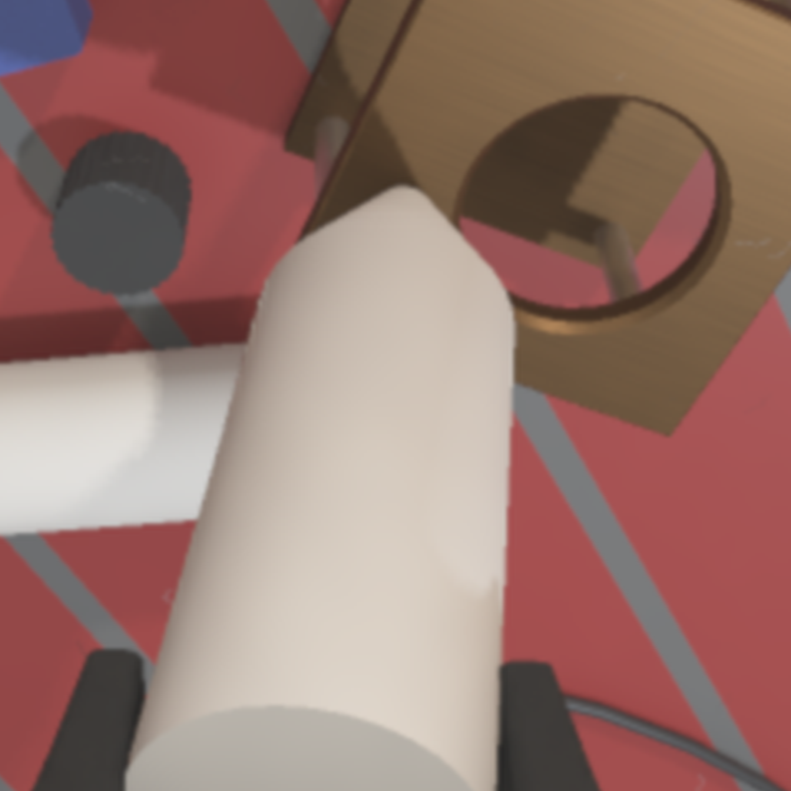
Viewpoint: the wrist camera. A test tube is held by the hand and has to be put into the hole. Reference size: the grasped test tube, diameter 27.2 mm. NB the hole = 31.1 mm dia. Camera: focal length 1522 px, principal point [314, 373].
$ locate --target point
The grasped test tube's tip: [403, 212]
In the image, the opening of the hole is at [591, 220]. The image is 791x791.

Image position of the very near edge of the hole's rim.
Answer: [576, 105]
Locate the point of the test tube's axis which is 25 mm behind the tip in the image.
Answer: [384, 333]
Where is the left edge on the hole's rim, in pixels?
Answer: [462, 244]
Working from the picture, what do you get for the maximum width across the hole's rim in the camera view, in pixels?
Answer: 265 px
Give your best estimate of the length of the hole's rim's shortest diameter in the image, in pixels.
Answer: 219 px
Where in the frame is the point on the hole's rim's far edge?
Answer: [605, 325]
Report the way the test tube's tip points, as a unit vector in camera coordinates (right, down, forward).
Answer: [0.13, -0.59, 0.80]
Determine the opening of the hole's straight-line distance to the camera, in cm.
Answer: 18.6 cm
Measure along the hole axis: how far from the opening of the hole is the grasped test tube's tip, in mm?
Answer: 1.4 mm
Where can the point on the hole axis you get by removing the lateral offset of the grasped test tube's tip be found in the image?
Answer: [593, 226]
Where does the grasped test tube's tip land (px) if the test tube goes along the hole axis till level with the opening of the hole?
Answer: [403, 206]
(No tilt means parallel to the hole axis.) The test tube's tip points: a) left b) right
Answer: b
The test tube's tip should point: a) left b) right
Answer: a
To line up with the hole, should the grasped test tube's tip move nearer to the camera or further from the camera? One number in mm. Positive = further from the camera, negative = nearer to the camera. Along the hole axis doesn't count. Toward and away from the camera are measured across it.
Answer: 6.8
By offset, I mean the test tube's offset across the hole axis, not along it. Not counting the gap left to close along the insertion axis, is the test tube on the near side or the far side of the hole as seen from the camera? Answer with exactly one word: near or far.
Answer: near
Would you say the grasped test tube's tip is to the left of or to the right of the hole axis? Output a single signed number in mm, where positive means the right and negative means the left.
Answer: -21.6
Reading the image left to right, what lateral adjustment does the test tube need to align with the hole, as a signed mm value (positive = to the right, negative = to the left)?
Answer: +21.6 mm
